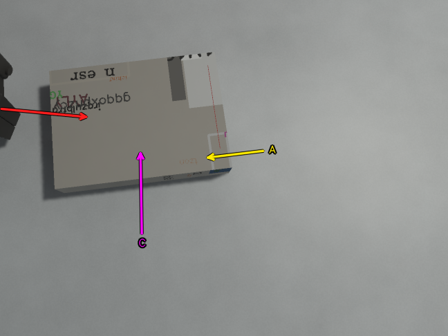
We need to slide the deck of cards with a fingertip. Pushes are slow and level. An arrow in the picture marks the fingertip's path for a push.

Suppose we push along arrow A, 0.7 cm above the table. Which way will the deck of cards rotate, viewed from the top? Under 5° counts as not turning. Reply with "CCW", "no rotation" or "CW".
CW
